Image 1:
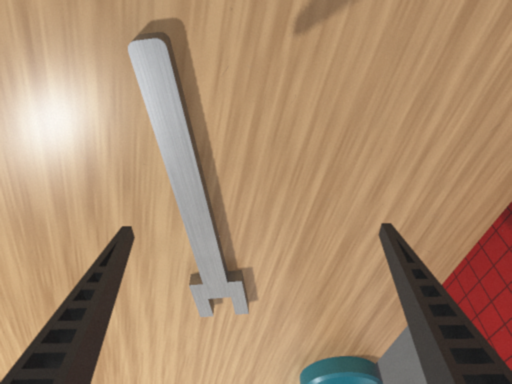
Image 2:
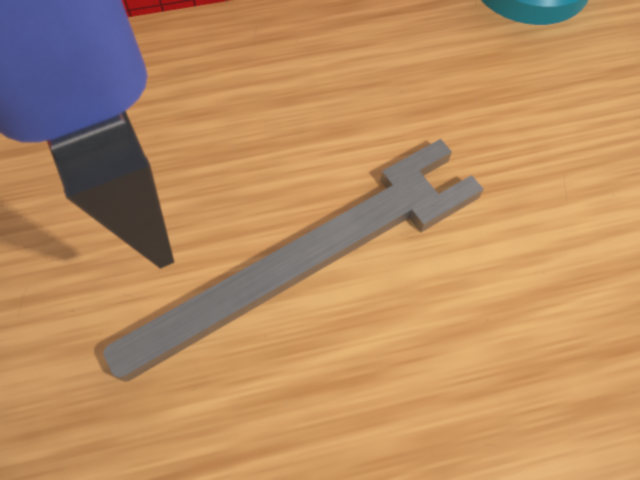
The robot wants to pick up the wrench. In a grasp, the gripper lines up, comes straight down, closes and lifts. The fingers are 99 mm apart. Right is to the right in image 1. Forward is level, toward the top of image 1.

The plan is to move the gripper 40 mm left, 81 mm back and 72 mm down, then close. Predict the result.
The fingers miss it, and close on air.

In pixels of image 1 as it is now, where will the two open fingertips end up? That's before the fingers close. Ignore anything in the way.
(125, 243) and (268, 241)

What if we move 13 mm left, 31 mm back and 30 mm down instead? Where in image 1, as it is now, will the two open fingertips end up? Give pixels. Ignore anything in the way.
(135, 233) and (326, 231)

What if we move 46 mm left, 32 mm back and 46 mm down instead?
(81, 214) and (261, 212)

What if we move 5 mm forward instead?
(130, 223) and (382, 220)

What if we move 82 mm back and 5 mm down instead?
(166, 332) and (346, 330)
